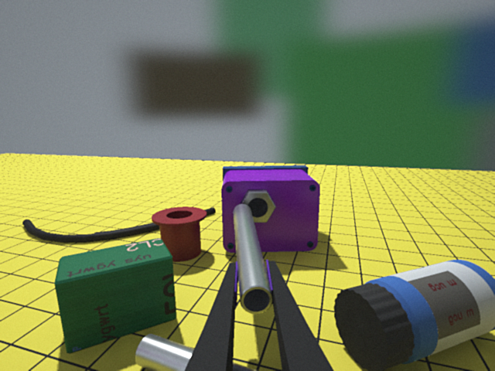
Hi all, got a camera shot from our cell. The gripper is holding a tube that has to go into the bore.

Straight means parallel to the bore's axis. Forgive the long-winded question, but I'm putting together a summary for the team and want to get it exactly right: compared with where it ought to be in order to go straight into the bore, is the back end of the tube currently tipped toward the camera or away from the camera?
Away
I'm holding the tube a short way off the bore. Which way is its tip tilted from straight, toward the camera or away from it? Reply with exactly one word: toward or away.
toward
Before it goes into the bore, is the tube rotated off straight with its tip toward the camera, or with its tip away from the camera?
It's rotated with its tip toward the camera.
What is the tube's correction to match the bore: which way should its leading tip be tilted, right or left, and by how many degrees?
Right, 2 degrees
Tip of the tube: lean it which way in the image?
Right
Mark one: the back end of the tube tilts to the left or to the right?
right
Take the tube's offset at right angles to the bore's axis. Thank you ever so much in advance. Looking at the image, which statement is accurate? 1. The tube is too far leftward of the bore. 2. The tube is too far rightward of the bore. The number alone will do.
1
